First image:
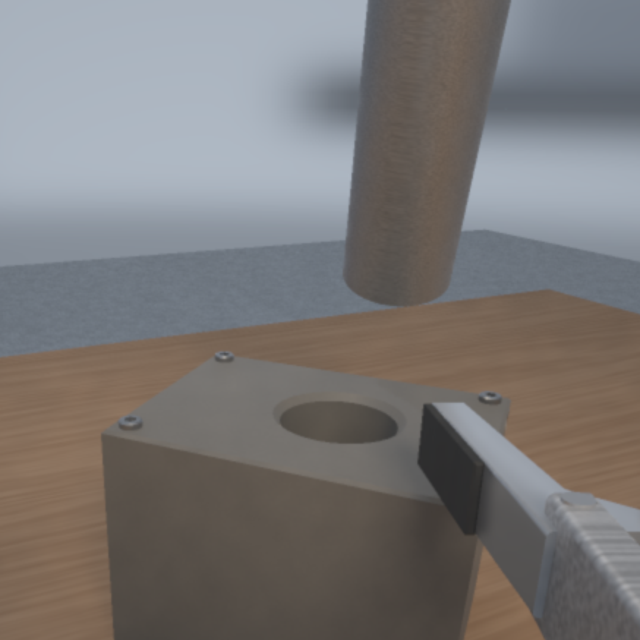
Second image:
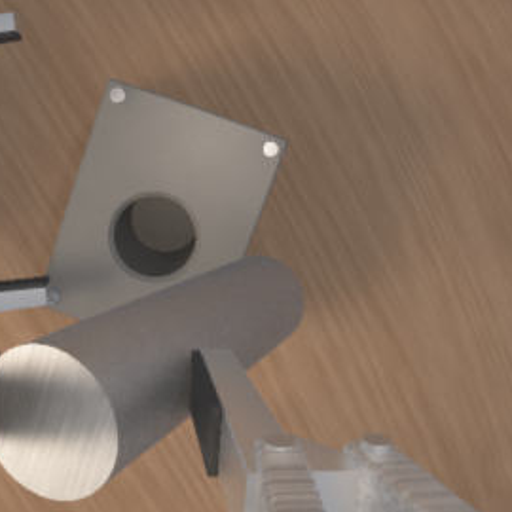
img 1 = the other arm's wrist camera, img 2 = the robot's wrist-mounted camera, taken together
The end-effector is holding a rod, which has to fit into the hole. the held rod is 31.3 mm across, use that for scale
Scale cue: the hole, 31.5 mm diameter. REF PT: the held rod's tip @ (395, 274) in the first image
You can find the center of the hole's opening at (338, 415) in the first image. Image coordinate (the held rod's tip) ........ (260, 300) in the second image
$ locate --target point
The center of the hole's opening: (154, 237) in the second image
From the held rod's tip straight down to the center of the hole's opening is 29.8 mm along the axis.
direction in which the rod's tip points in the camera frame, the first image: [0.04, 0.69, 0.73]
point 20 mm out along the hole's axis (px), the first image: (345, 343)
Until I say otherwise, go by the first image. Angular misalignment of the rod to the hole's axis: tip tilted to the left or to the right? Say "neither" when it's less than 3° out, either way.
neither
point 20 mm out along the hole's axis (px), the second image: (149, 245)
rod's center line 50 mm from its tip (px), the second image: (204, 332)
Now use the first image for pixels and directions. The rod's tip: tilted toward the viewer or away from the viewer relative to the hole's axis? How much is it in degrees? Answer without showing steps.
away, 22°
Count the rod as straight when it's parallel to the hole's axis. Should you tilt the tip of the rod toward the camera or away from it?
toward
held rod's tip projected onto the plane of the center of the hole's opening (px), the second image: (255, 282)
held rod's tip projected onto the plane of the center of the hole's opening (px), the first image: (385, 370)
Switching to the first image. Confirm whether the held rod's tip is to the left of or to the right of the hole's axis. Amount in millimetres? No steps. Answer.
right, 11.8 mm
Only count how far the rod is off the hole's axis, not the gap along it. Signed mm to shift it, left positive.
11.8 mm
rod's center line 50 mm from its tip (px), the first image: (422, 102)
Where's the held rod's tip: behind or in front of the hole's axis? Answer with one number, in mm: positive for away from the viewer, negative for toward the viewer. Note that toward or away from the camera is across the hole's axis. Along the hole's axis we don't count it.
40.5
